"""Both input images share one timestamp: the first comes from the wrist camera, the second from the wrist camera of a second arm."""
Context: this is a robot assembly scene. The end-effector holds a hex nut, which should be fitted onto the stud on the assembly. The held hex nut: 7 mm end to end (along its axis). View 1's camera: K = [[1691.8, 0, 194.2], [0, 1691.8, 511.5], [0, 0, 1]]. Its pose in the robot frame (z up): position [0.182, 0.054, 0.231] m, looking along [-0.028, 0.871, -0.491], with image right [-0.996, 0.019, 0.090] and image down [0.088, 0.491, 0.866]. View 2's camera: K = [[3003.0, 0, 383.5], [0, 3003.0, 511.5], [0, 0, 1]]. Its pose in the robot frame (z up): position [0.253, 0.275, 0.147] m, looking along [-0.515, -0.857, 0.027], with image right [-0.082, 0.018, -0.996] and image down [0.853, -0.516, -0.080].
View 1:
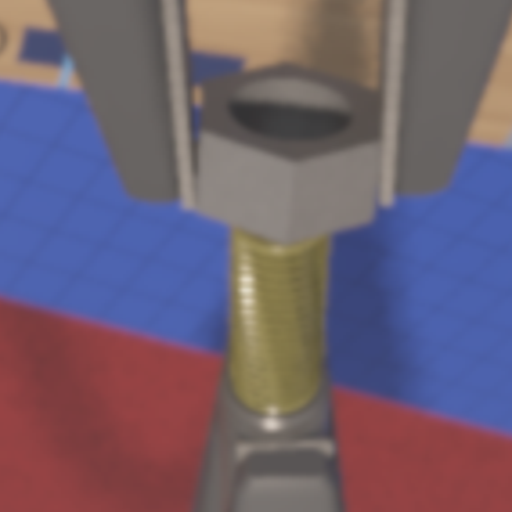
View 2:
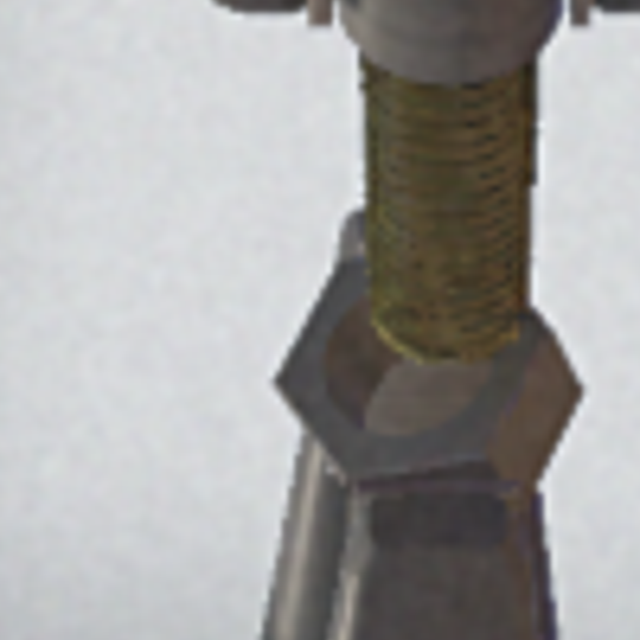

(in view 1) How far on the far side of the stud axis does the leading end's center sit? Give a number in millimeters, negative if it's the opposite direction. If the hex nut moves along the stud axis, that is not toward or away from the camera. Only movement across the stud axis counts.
-2.0
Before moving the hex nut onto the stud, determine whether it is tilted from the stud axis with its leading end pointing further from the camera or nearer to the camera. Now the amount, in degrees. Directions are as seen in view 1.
17 deg nearer
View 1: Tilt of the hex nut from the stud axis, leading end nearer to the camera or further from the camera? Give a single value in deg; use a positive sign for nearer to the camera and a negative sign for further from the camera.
+17
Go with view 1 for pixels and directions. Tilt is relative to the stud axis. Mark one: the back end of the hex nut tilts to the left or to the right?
right
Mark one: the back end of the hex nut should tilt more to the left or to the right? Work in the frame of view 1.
left
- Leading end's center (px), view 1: (282, 192)
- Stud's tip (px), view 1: (280, 211)
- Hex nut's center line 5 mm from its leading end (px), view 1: (288, 132)
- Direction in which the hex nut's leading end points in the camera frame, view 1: [-0.05, 0.74, 0.67]
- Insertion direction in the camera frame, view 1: [0.02, 0.52, 0.85]
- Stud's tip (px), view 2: (449, 302)
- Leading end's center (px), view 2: (408, 354)
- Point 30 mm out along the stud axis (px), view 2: (448, 608)
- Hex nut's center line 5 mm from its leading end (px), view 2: (437, 400)
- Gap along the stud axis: 4.3 mm
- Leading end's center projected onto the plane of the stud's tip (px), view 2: (407, 303)
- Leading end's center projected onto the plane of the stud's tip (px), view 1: (281, 231)
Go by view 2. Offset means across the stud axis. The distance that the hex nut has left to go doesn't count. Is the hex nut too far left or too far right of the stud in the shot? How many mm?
Left, 2.0 mm
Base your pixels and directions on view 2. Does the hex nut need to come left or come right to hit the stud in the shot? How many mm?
Right, 2.0 mm
